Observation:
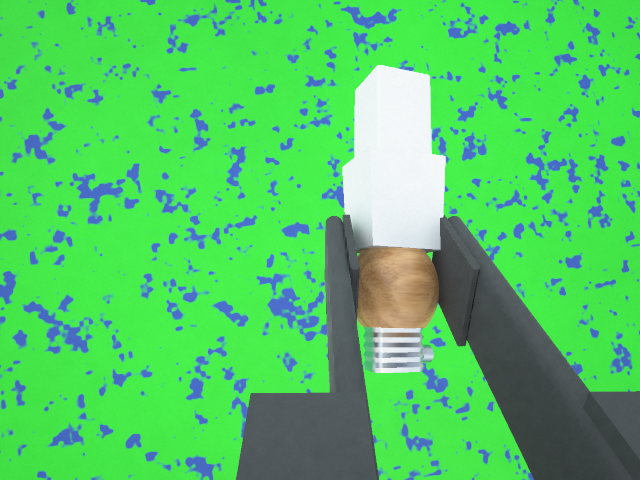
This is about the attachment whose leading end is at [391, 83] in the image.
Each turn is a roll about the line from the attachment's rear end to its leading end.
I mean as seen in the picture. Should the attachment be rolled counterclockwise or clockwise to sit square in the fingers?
Counterclockwise
